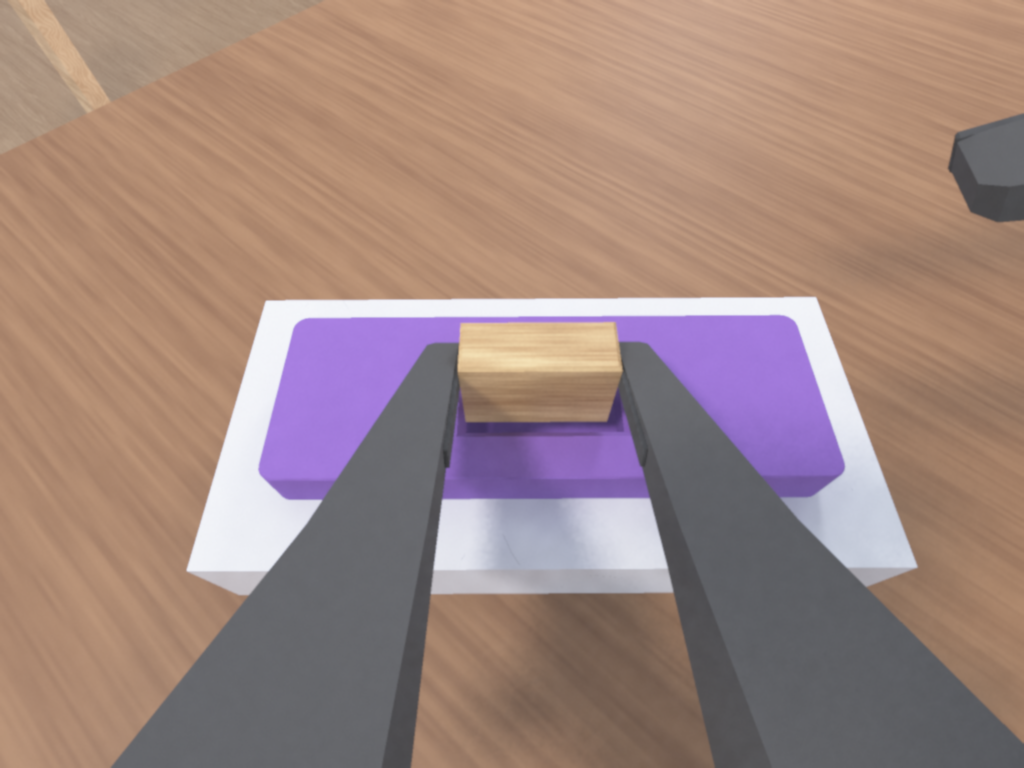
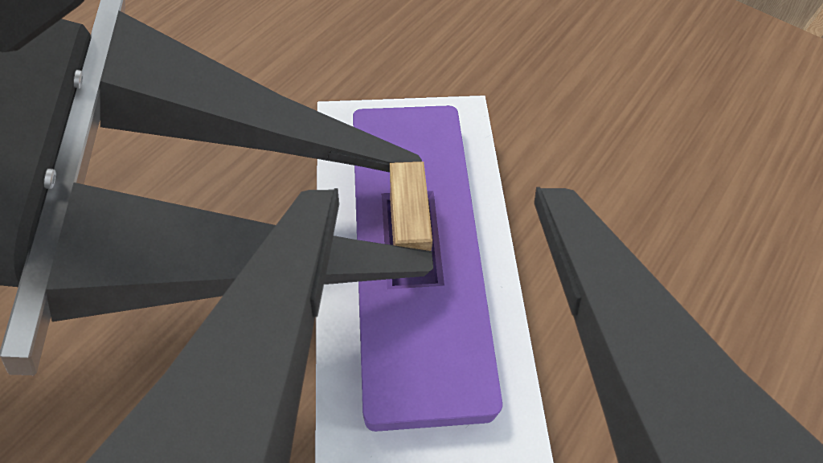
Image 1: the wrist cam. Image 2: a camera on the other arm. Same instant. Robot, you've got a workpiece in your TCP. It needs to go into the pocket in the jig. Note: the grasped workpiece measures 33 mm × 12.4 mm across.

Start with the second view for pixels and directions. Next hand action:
Move the workpiece 2 mm to the near side. Then guide it straight in.
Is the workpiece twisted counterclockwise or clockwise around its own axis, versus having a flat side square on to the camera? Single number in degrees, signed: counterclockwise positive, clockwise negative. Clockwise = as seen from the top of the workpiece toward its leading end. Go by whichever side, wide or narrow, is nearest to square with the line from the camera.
7
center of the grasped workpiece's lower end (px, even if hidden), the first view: [535, 400]
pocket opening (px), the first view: [544, 397]
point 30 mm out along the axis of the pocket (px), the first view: [551, 321]
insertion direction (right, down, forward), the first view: [0.00, 0.52, 0.85]
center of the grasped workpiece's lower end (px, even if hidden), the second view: [408, 232]
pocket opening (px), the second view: [411, 237]
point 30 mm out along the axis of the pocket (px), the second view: [414, 194]
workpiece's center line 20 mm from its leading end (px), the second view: [410, 204]
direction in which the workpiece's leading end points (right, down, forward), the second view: [-0.03, 0.49, 0.87]
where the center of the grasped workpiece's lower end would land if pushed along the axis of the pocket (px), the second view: [408, 232]
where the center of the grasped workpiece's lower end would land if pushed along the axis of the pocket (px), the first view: [535, 400]
